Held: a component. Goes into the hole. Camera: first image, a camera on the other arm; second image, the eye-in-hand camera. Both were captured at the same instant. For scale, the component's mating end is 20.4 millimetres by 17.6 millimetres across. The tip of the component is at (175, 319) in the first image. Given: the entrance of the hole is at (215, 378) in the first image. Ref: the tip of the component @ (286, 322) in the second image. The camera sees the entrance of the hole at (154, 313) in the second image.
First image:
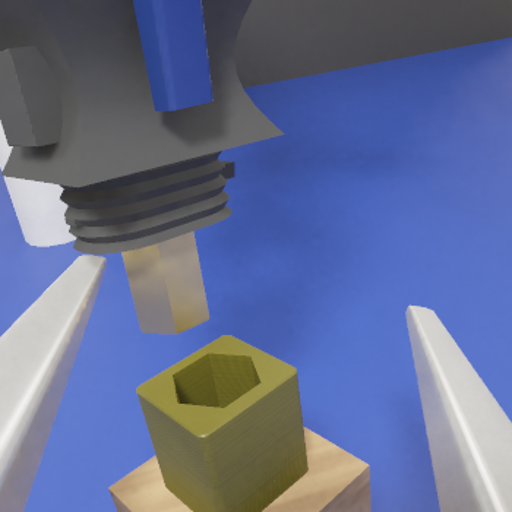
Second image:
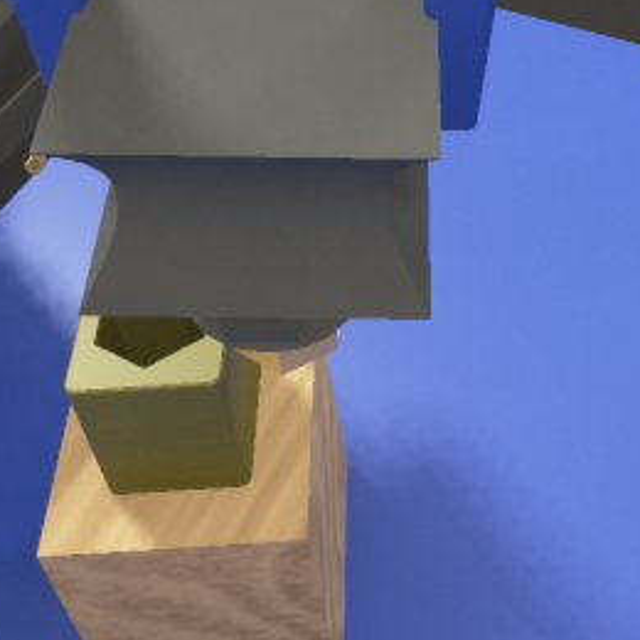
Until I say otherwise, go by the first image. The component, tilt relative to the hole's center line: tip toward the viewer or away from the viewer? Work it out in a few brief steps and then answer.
Tip at (175, 319)
50 mm back along its center line: (131, 119)
If it were straight, that would be at (127, 123)
The difference has a component of 5.1 px away from the viewer
At about 0.86 px/mm, that's 5.1 / 0.86 = 5.9 mm
Its back end leans asin(5.9 / 50) = 7° that way, so its tip points toward the viewer
Answer: Toward
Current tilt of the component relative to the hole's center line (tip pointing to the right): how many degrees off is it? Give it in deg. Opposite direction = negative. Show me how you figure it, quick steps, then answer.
Tip at (175, 319)
50 mm back along its center line: (131, 119)
If it were straight, that would be at (127, 123)
The difference has a component of 4.4 px to the right
At about 4.58 px/mm, that's 4.4 / 4.58 = 1.0 mm
Its back end leans asin(1.0 / 50) = 1° that way, so its tip points to the left
Answer: -1
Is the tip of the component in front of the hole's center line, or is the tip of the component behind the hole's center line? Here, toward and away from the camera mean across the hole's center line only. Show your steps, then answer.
The first image: tip at (175, 319), hole at (215, 378)
The second image: tip at (286, 322), hole at (154, 313)
Let g be the gap along the axis, d the offset away from the first image's camera, and s the offset to the right in the first image
s ≈ -6.4 mm
In the first image it looks 17.3 mm out along the axis: 0.81 g + 0.59 d + 0.02 s = 17.3
In the second image it looks -9.3 mm out along the axis: 0.64 g - 0.62 d - 0.46 s = -9.3
Solving: g = 4.1 mm, d = 24.0 mm
Answer: Behind
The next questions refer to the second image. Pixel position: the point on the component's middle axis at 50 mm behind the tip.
(269, 122)
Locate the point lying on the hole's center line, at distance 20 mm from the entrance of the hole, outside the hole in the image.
(128, 237)
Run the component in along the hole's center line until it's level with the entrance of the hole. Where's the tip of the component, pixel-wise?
(289, 337)
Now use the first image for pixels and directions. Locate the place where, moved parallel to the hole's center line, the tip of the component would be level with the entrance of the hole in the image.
(178, 332)
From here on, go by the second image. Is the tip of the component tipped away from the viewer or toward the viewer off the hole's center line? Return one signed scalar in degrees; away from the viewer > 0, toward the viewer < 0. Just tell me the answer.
6
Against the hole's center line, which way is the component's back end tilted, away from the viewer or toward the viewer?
Toward
